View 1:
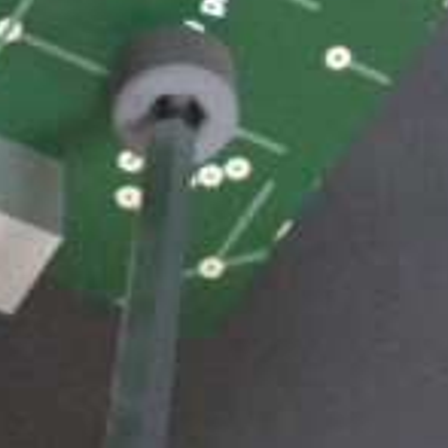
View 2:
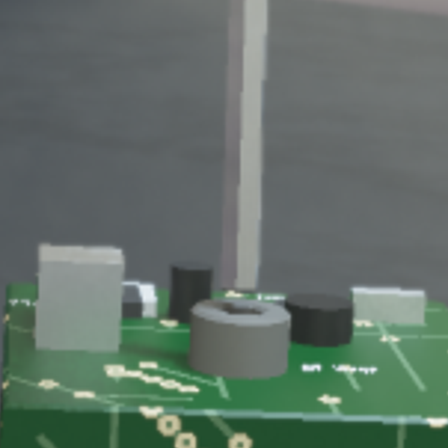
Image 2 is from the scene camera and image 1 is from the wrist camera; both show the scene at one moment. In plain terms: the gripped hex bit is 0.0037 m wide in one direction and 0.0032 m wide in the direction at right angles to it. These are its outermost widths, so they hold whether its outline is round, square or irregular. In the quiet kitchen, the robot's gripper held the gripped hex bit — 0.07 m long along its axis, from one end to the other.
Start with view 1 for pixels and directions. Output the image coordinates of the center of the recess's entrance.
(175, 119)
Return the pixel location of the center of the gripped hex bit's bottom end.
(172, 136)
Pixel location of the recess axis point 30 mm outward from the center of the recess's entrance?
(196, 444)
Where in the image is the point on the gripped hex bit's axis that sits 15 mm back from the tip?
(155, 277)
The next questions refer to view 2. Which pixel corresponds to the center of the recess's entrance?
(241, 308)
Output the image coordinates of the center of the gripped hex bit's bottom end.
(239, 290)
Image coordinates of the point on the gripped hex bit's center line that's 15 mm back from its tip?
(244, 129)
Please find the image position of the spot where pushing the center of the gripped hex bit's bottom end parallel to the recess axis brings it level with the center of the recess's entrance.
(238, 308)
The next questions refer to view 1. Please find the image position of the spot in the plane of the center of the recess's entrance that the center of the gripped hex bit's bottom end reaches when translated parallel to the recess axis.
(171, 121)
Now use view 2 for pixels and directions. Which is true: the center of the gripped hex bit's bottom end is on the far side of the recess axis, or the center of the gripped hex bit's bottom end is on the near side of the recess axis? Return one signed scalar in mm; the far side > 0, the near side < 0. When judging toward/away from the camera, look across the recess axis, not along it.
0
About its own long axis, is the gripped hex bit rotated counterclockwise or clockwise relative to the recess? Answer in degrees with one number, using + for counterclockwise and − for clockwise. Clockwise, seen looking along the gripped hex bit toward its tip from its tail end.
15
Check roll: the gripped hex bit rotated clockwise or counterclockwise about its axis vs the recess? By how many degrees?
Counterclockwise, 15°
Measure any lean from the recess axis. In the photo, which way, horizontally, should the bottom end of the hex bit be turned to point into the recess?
Left
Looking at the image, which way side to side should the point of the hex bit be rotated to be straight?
Left
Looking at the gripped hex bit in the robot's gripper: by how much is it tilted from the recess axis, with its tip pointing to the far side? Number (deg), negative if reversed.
-6
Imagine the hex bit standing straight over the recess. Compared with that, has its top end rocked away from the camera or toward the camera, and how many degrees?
Away from the camera, 6 degrees.
